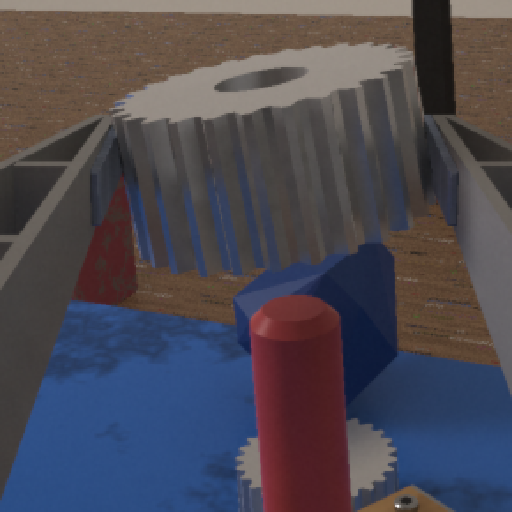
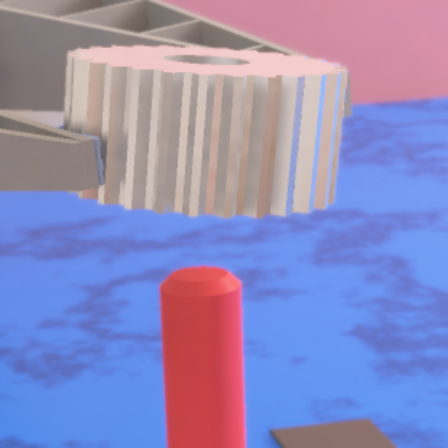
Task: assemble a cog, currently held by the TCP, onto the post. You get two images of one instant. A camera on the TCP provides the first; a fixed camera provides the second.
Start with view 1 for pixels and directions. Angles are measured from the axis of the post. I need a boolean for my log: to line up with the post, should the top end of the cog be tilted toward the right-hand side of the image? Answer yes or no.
yes
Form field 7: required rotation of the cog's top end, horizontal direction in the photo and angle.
Right, 6°
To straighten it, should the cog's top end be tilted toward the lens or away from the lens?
Toward the lens, 2 degrees.
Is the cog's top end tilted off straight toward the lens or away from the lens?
Away from the lens, 2 degrees.
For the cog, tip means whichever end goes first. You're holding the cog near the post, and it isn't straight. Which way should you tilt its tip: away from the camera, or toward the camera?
away
